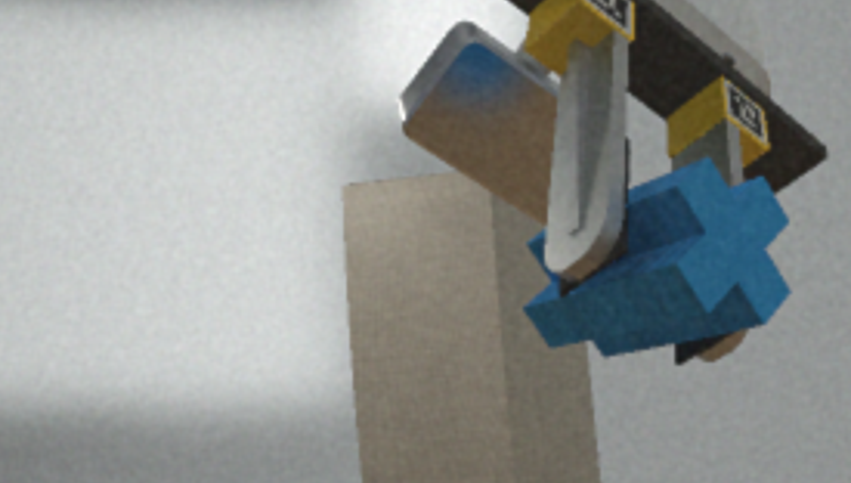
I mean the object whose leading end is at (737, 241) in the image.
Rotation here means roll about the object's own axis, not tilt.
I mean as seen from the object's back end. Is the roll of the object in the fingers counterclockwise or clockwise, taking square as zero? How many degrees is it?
28° counterclockwise

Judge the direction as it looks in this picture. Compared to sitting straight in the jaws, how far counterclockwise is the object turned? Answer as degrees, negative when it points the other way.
-28

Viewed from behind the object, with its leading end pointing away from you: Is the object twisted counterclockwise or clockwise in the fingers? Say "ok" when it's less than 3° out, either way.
Counterclockwise
